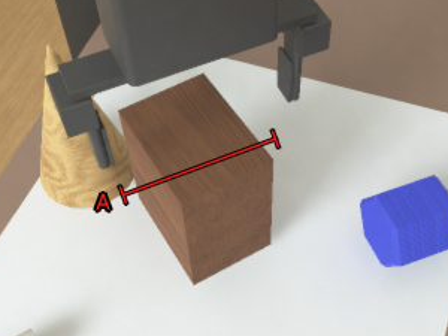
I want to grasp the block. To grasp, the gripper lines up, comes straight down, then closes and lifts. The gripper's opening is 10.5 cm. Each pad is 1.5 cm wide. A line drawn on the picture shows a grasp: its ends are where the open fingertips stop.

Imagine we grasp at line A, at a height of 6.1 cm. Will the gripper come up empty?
No.
